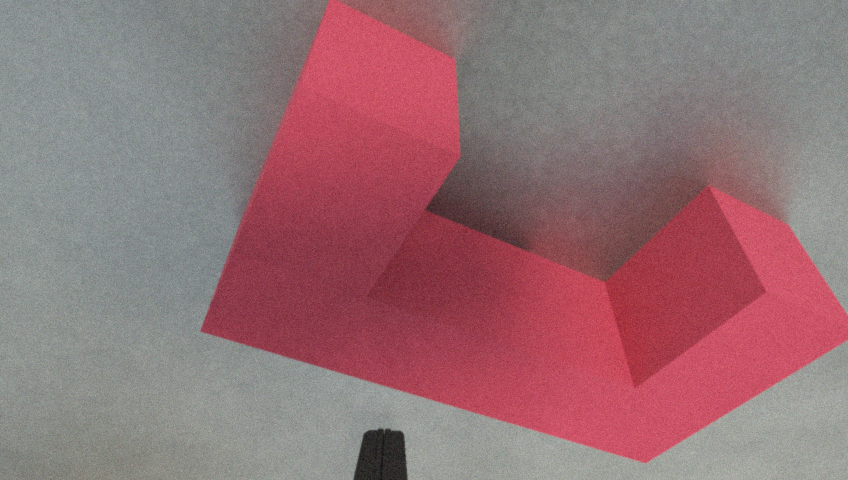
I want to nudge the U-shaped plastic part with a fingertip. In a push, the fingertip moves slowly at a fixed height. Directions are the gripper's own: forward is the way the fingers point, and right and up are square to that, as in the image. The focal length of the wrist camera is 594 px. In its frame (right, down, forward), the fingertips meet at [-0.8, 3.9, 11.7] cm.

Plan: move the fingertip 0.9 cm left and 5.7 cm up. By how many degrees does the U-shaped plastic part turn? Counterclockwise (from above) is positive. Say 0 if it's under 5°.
-23

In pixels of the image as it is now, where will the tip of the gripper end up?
[289, 219]

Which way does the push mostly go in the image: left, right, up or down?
up

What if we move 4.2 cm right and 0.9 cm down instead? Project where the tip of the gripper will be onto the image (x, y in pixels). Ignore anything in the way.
[591, 462]
